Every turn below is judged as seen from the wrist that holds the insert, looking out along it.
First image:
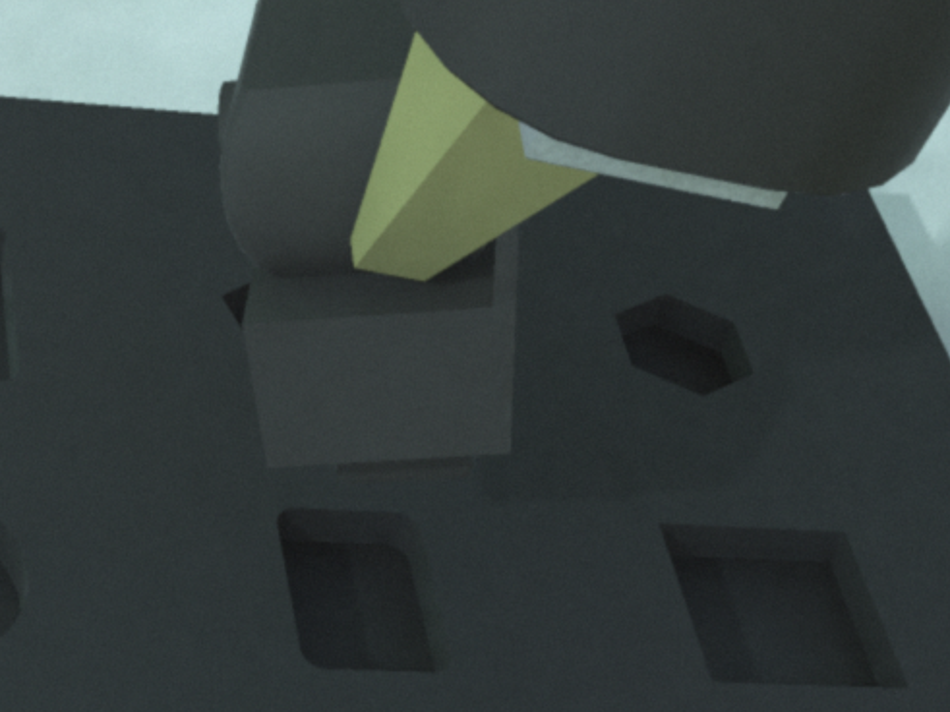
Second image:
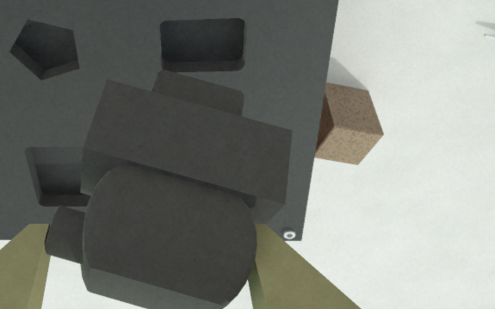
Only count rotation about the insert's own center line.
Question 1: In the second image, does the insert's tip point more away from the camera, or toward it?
Away
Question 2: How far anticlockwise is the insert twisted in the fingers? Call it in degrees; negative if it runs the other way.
-7
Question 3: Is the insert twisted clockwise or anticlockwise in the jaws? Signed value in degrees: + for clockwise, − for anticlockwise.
7
